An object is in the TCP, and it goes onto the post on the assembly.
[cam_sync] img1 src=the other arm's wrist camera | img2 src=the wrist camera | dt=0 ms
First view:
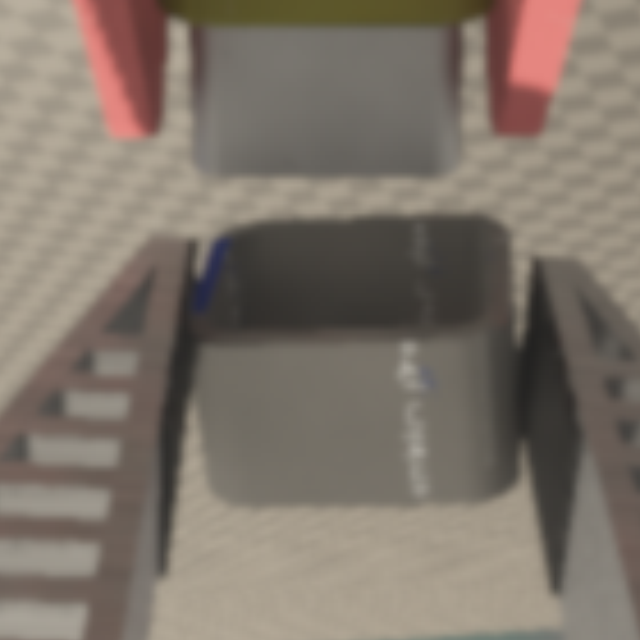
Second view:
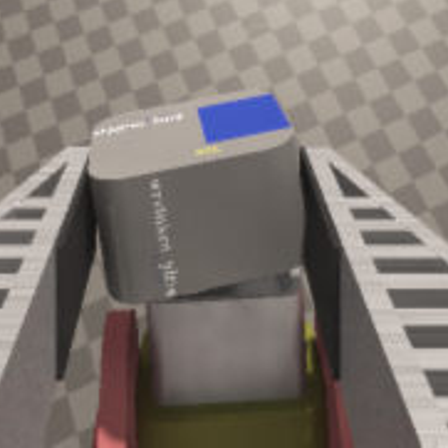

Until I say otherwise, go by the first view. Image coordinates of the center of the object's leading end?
[352, 273]
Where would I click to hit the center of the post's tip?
[326, 133]
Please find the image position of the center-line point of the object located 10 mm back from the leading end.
[360, 354]
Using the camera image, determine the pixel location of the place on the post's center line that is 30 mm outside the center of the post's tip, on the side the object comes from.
[326, 364]
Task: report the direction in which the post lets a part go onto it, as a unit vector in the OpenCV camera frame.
[0.00, -0.93, -0.38]
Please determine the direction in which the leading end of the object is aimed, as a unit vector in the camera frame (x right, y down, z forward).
[-0.09, -0.93, -0.36]
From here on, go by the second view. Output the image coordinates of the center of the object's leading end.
[205, 242]
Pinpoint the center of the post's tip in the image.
[222, 264]
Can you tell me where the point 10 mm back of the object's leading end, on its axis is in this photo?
[196, 185]
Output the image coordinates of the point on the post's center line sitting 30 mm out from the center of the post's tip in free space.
[213, 106]
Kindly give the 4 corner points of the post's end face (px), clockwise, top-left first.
[151, 238], [290, 229], [305, 295], [143, 305]
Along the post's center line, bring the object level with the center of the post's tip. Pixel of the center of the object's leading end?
[208, 304]
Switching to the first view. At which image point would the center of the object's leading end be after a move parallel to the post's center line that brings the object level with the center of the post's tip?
[353, 181]
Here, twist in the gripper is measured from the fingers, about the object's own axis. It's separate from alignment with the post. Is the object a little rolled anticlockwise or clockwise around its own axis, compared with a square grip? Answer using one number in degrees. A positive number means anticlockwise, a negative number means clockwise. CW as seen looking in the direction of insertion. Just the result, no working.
6
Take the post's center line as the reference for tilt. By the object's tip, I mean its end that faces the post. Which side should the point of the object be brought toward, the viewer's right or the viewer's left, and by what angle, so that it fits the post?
The viewer's right, 5°
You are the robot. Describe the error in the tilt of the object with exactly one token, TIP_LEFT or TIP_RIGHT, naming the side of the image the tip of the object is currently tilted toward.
TIP_LEFT
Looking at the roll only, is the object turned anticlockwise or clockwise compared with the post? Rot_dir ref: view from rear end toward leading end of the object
anticlockwise
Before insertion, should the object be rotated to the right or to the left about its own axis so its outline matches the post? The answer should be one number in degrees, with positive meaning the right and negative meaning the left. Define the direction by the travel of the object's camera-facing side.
6
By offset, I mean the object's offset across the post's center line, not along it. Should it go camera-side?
No.
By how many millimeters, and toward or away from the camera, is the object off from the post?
12 mm toward the camera.
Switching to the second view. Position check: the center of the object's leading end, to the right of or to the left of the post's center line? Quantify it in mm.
3 mm left
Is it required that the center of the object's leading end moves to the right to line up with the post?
yes
